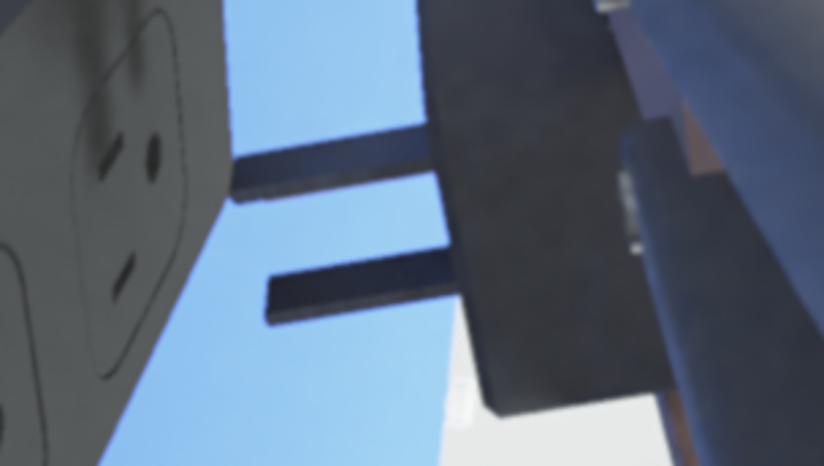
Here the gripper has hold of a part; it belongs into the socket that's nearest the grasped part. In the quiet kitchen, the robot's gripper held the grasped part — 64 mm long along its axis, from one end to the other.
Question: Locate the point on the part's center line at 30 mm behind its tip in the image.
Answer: (581, 155)
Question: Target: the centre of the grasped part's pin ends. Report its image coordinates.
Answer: (252, 212)
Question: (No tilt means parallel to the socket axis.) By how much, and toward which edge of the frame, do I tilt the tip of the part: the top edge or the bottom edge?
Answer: 14° toward the top edge
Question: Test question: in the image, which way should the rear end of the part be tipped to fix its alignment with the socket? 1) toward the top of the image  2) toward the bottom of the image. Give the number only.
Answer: 2
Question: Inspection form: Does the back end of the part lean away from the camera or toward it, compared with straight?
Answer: The back end leans 3° away from the camera.
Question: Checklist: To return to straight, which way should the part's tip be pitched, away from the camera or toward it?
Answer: The tip should be pitched 3° away from the camera.
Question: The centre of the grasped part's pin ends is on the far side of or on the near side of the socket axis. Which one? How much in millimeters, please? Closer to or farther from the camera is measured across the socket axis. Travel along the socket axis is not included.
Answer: near side, 1.6 mm
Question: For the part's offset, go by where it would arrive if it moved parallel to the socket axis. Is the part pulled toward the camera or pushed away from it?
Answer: pulled
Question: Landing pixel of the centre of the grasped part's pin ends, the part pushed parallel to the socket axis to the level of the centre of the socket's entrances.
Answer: (128, 201)
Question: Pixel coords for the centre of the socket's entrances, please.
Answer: (135, 188)
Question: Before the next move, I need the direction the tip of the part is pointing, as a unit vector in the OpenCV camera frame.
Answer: [-0.98, 0.17, 0.08]
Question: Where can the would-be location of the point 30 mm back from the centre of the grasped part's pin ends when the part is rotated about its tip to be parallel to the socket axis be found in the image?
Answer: (586, 240)
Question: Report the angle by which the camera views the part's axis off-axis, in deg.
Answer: 80°
